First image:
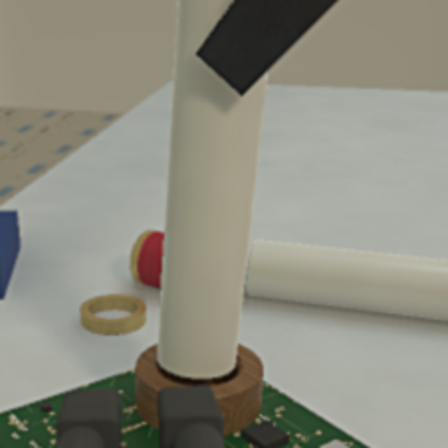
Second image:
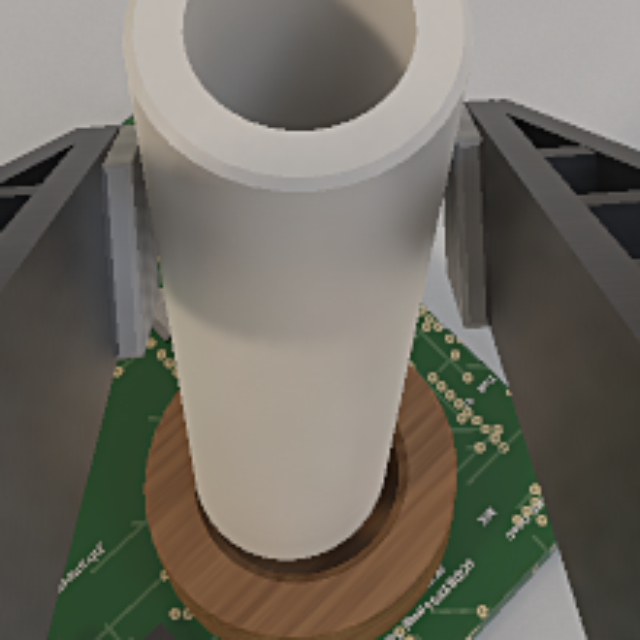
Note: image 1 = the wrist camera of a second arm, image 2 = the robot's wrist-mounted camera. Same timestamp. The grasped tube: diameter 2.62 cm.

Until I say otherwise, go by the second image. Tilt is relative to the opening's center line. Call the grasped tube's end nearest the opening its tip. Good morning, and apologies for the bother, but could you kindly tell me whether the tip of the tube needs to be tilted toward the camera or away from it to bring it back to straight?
Toward

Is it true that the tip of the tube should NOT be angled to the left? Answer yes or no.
yes

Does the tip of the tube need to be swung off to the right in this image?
Yes.

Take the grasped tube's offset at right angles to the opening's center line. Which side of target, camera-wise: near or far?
Far.

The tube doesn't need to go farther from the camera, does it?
No, it doesn't.

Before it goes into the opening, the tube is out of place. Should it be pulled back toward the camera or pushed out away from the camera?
Pulled back

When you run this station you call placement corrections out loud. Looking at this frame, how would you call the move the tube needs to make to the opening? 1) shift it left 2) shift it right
2

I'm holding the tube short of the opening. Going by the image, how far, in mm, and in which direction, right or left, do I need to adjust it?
1 mm, right
